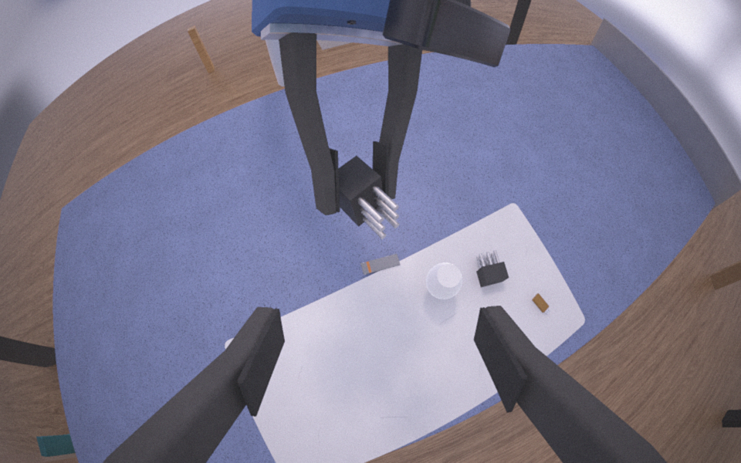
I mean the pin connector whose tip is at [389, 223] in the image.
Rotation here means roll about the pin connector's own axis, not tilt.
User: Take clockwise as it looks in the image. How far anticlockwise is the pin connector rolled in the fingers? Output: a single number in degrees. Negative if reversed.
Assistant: +27
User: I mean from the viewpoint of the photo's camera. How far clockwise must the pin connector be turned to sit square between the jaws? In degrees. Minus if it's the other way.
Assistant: +27
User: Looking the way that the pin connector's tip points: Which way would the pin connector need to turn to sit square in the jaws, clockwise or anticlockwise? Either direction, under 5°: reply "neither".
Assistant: anticlockwise
